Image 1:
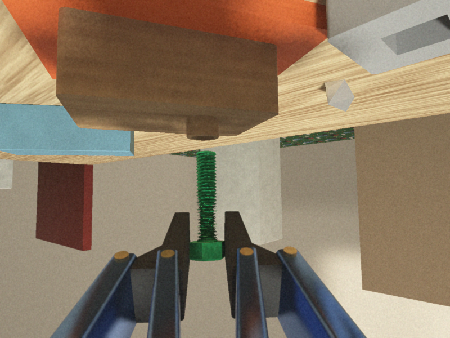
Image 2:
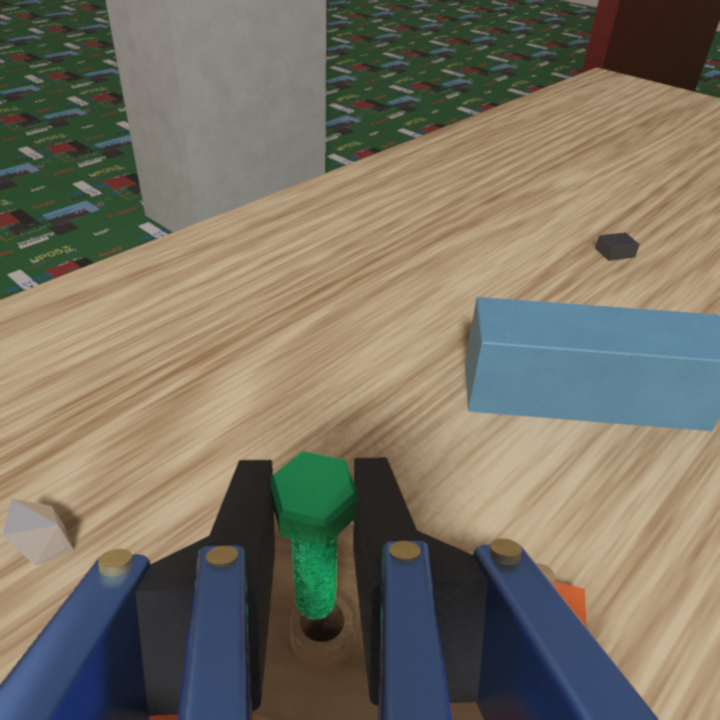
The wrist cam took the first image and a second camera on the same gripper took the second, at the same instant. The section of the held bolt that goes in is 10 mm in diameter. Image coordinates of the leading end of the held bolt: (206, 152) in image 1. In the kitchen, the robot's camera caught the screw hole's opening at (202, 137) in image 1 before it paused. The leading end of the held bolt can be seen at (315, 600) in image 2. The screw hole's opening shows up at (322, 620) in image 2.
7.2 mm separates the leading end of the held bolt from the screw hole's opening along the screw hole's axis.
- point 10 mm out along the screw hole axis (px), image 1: (202, 158)
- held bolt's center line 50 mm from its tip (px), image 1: (207, 258)
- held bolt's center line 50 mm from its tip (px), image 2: (313, 484)
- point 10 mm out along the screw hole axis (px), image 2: (322, 598)
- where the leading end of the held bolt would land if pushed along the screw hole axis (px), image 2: (315, 615)
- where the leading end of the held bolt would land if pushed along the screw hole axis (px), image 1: (206, 138)
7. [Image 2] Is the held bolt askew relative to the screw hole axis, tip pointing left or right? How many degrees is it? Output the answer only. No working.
0°
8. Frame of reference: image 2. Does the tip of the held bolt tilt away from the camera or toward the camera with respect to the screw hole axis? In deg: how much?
away, 6°
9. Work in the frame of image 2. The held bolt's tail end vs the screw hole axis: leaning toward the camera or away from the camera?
toward
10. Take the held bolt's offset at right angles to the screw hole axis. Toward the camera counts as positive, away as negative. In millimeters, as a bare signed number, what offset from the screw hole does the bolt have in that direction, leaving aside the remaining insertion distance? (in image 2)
-1
